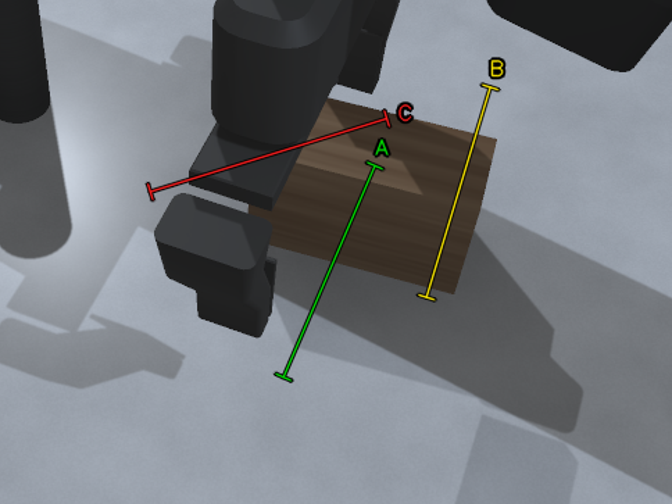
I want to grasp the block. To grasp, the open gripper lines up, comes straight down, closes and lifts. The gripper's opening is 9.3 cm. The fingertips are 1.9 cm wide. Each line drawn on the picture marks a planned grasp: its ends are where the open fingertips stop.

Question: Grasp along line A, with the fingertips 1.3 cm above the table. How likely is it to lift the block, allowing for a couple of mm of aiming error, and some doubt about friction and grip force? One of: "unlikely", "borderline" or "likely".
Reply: likely
